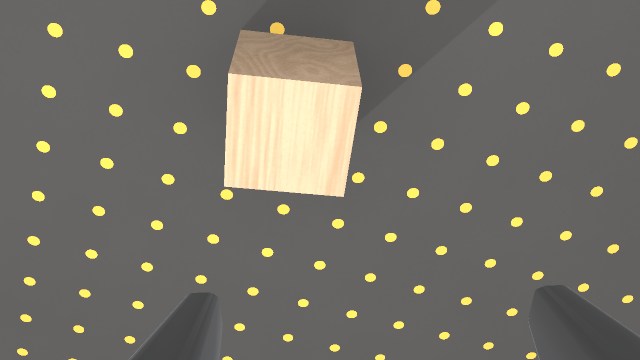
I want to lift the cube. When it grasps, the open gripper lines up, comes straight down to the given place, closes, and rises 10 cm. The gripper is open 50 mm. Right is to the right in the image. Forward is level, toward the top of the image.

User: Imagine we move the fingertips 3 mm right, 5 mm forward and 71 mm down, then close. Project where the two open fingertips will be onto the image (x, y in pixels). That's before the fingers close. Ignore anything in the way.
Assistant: (263, 99) and (457, 95)

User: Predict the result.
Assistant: A finger hits the cube on the way in.
